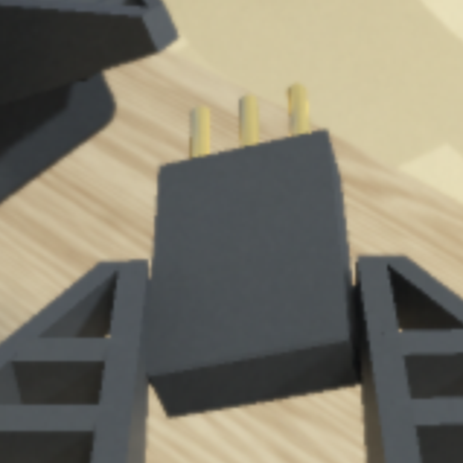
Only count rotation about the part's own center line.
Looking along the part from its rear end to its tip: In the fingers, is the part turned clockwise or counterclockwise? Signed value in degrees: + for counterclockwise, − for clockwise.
14

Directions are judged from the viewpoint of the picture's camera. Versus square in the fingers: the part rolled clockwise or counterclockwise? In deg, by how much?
Counterclockwise, 14°

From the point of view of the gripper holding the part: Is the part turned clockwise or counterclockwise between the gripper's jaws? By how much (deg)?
Counterclockwise, 14°

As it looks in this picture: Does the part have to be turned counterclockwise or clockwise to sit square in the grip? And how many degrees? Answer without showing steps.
Clockwise, 14°
